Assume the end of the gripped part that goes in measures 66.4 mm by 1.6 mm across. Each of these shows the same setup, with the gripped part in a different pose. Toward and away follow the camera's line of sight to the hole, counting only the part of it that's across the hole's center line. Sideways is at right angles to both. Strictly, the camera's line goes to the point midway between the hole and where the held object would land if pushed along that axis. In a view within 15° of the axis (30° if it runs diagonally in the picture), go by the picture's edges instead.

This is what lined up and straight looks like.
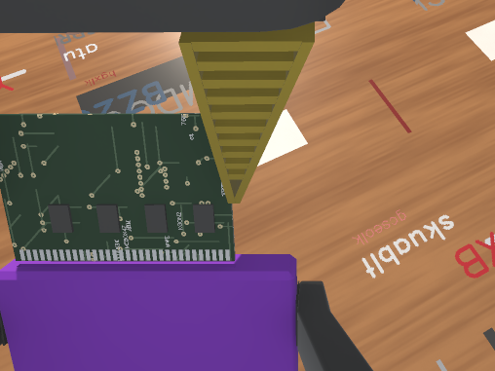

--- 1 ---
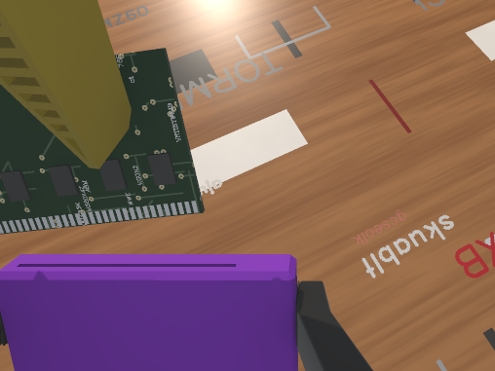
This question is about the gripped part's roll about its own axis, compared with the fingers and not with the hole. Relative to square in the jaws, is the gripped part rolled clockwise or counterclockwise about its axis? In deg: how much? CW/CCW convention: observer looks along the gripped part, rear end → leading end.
21.5° counterclockwise
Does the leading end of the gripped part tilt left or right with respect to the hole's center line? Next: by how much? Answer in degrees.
8.3° right
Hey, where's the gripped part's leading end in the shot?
[91, 223]
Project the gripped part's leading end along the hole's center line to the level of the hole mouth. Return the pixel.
[99, 272]

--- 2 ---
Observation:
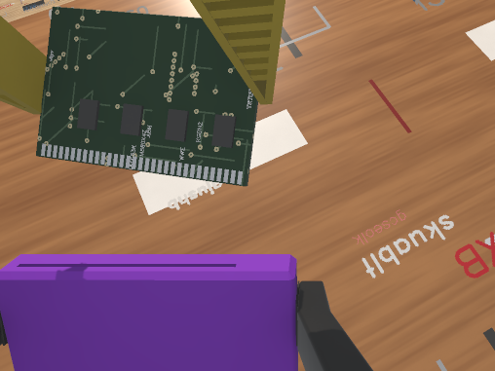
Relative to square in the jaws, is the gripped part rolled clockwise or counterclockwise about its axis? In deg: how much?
2.3° counterclockwise
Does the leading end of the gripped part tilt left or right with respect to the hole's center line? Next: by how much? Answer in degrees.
13.1° left
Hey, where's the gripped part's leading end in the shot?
[137, 170]
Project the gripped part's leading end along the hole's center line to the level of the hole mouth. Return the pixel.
[148, 263]
